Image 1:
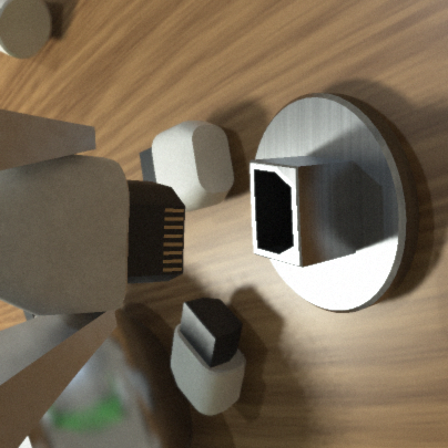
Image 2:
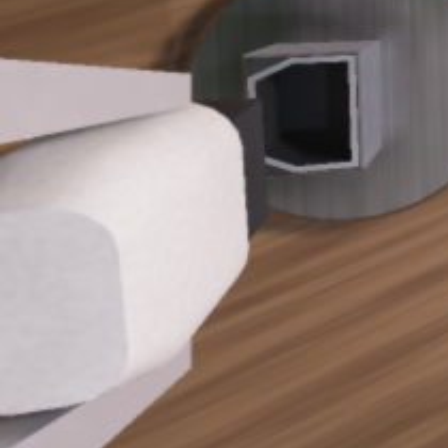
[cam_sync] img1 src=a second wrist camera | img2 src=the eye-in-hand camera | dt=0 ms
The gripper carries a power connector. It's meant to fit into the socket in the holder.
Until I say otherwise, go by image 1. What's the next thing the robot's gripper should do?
Tilt the power connector's tail end 6° toward the bottom of the picture and 3° away from the viewer, pivoting on its tip. Move the power connector 0.6 mm toward the top of the picture and 2.9 mm away from the viewer. Then guide it straight in.
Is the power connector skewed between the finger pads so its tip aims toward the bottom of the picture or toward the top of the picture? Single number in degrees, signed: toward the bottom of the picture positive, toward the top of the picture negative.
10
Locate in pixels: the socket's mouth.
[273, 212]
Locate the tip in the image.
[167, 233]
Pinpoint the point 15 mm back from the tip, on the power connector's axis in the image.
[84, 233]
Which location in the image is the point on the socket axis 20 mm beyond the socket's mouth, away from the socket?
[184, 226]
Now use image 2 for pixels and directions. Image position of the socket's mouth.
[304, 114]
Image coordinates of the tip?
[208, 161]
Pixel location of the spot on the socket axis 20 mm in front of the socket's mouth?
[257, 147]
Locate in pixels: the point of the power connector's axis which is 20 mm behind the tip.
[108, 246]
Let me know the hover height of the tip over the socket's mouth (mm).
25.3
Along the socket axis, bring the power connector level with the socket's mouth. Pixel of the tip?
[279, 116]
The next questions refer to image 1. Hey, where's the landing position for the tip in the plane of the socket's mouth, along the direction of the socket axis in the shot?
[283, 214]
